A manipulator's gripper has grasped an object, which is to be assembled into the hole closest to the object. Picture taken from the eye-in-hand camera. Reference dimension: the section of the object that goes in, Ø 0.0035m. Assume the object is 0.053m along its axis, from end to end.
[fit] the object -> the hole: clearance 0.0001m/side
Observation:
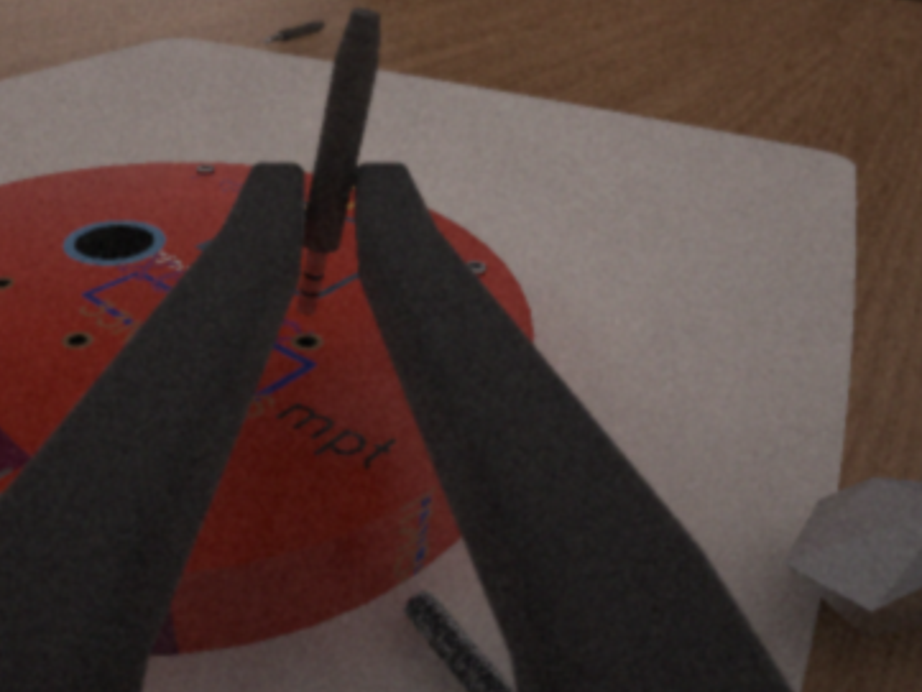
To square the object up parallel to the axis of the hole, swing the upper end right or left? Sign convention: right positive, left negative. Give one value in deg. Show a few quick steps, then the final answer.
Tip at (305, 311)
50 mm back along its center line: (362, 33)
If it were straight, that would be at (307, 22)
The difference has a component of 54.4 px right
At about 6.69 px/mm, that's 54.4 / 6.69 = 8.1 mm
Its upper end leans asin(8.1 / 50) = 9° that way, so its tip points left
So: -9

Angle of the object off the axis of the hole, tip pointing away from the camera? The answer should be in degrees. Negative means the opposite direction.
5

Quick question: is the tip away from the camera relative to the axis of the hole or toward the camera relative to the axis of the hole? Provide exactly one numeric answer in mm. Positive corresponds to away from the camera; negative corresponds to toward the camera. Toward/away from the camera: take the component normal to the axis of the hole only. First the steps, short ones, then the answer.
Tip at (305, 311), hole at (307, 341)
Gap along the axis ≈ 6.5 mm
Pushed straight in, it lands at (305, 343)
Its miss has a component of 2.0 px toward the camera
Scale that way ≈ 3.04 px/mm
Offset = 2.0 / 3.04 = 0.7 mm
So: -0.7

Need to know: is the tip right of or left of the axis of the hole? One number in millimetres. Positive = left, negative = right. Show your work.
Tip at (305, 311), hole at (307, 341)
Gap along the axis ≈ 6.5 mm
Pushed straight in, it lands at (305, 343)
Its miss has a component of 1.2 px left
Scale that way ≈ 5.72 px/mm
Offset = 1.2 / 5.72 = 0.2 mm
So: 0.2
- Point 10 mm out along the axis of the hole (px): (307, 292)
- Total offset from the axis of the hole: 0.7 mm
